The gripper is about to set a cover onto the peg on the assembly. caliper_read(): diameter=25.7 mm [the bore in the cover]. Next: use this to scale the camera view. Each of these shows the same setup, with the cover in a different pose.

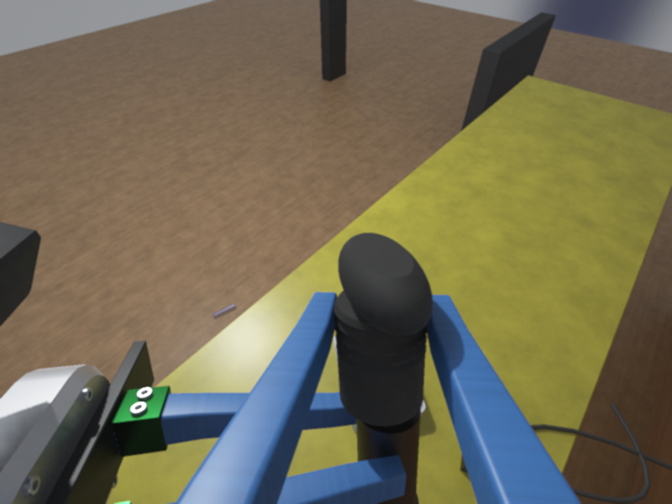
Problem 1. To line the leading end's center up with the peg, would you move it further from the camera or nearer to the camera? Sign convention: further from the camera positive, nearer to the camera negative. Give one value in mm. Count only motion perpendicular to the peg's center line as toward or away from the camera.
-0.3
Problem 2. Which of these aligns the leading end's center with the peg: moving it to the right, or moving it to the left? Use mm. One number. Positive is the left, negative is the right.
-2.6
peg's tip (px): (388, 406)

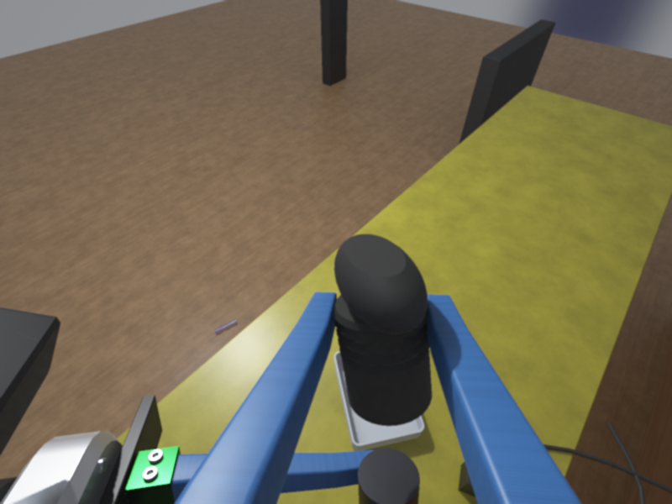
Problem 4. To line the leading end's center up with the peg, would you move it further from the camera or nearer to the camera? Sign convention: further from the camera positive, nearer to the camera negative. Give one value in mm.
-5.1
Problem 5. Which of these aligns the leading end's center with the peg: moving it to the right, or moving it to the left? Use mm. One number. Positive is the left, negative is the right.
-0.3
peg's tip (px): (388, 474)

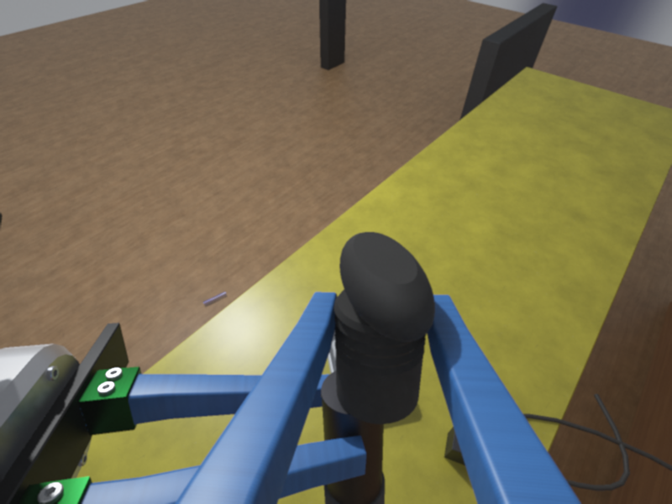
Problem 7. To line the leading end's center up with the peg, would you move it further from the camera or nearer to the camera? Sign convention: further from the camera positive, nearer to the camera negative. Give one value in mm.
0.8
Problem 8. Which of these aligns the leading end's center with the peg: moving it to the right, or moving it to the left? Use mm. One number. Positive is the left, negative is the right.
9.0
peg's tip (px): (352, 388)

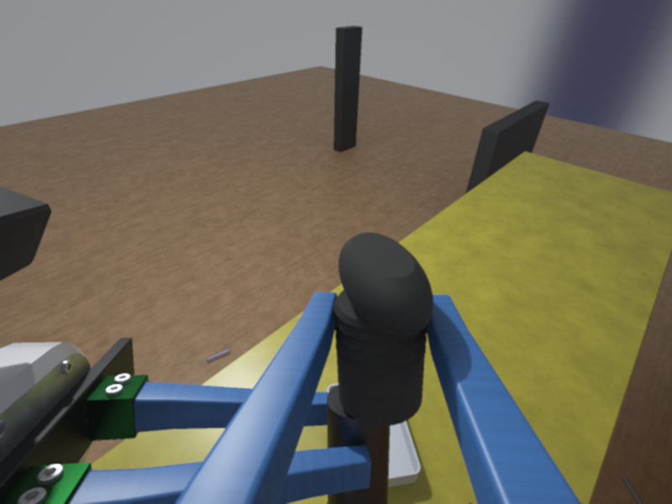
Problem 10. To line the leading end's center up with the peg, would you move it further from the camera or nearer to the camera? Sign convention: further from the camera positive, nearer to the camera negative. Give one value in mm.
1.3
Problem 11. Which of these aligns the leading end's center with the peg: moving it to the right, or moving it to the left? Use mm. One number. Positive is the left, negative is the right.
7.7
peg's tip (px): (358, 398)

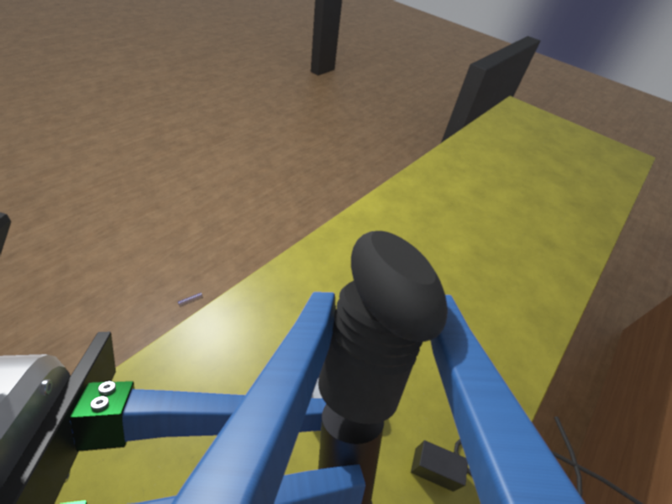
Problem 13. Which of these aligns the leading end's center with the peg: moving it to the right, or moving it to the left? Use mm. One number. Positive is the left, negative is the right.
0.7
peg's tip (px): (353, 416)

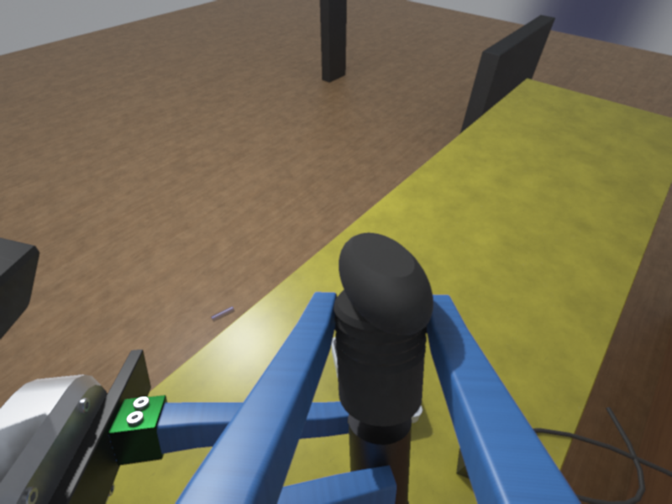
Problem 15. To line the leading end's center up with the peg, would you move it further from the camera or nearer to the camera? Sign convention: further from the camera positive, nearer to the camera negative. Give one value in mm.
0.0
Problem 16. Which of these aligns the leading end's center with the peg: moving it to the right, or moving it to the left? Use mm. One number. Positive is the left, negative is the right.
0.0
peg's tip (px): (379, 417)

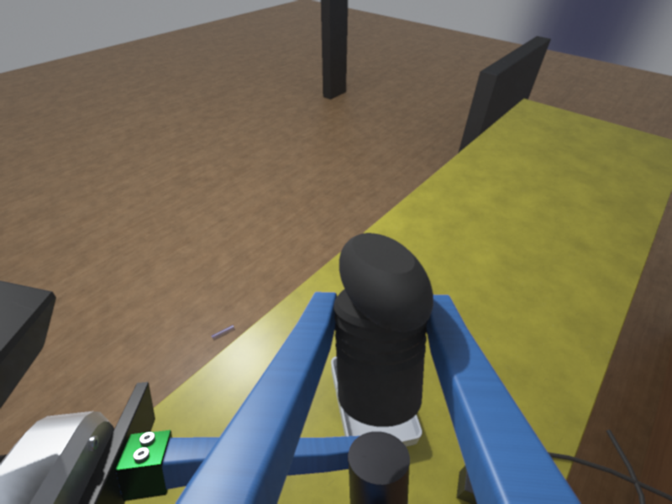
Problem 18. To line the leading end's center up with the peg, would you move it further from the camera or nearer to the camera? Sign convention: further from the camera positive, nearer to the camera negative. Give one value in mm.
-0.1
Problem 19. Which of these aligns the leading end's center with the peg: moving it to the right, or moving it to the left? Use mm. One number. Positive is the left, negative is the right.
0.1
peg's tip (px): (378, 455)

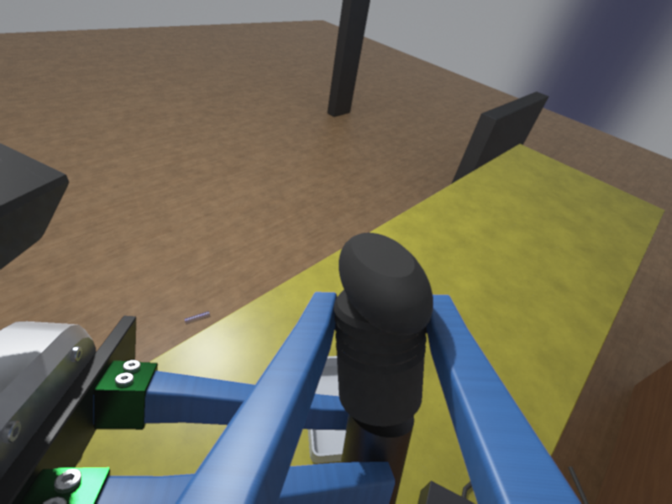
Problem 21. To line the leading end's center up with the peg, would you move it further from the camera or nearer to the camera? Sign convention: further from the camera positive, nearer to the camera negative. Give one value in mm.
-1.0
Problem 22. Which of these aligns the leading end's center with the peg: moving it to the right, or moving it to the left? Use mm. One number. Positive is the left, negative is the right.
-2.0
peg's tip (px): (381, 412)
